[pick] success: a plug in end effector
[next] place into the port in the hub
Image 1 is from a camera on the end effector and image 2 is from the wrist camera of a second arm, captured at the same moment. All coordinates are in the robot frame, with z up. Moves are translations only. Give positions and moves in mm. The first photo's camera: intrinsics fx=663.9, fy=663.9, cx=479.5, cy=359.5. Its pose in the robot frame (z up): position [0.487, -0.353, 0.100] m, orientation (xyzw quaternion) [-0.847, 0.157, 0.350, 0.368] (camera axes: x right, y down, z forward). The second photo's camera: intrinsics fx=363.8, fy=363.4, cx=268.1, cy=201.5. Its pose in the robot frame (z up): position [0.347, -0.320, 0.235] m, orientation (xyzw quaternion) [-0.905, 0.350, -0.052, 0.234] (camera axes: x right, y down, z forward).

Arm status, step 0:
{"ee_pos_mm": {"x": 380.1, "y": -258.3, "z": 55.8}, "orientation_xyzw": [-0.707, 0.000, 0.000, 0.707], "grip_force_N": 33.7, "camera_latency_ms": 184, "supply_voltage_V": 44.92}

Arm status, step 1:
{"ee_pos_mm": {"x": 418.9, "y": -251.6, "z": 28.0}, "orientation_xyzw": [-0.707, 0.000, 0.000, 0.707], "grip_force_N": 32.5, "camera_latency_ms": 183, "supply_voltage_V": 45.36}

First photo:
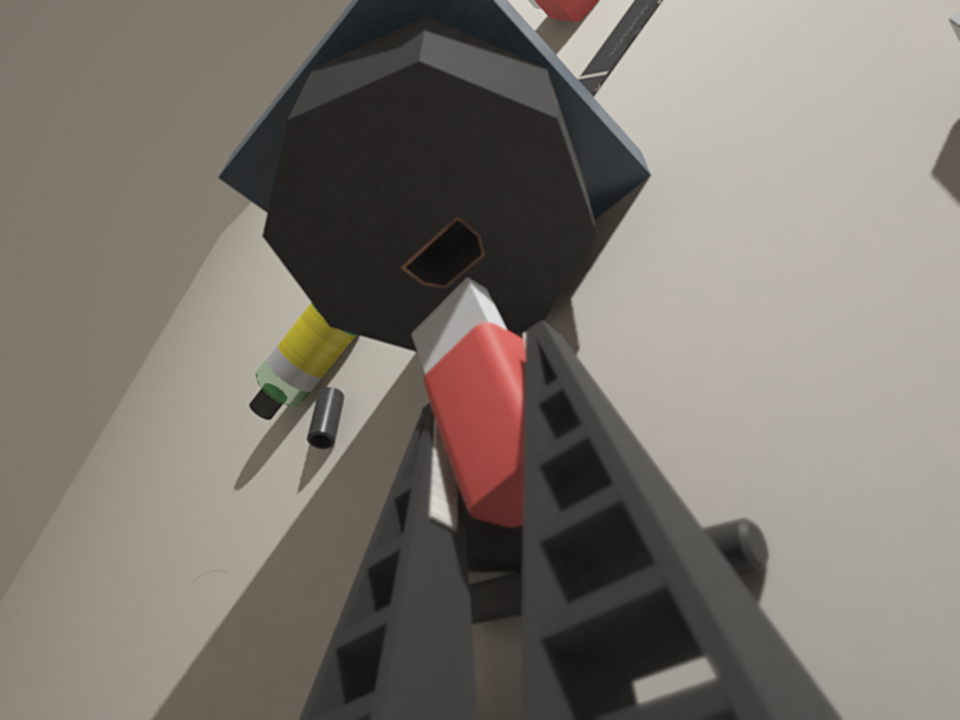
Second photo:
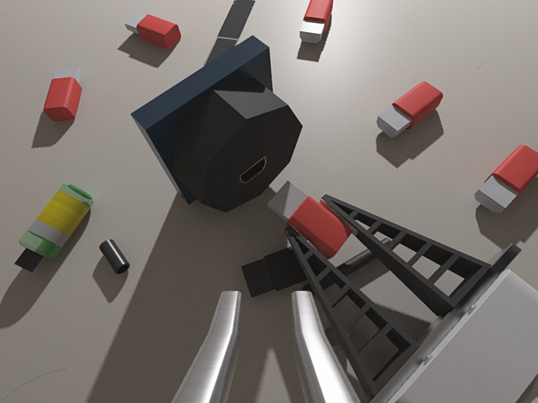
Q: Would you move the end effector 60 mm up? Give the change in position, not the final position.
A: {"x": 0.0, "y": 0.0, "z": 60.0}
